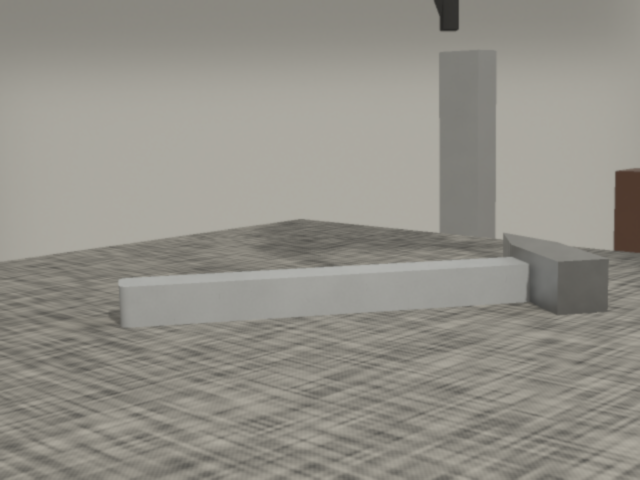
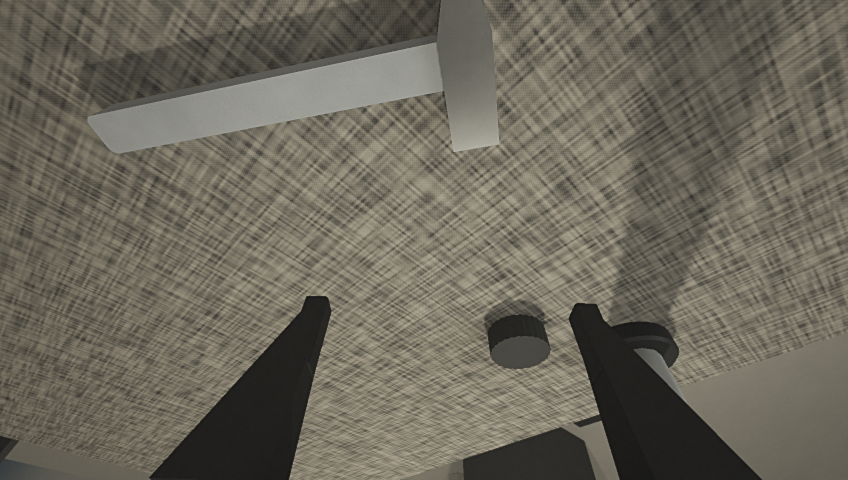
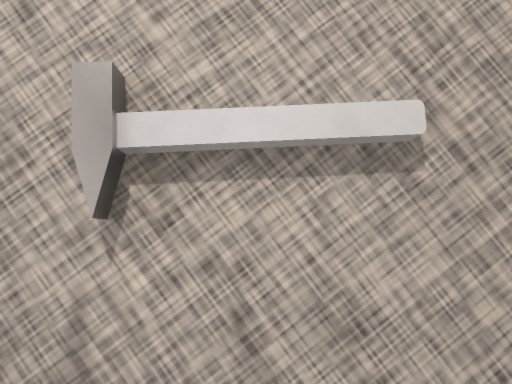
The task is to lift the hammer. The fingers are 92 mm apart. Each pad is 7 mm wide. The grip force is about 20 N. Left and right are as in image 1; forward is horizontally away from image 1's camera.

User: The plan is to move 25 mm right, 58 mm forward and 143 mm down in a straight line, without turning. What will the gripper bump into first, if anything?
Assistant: The hammer
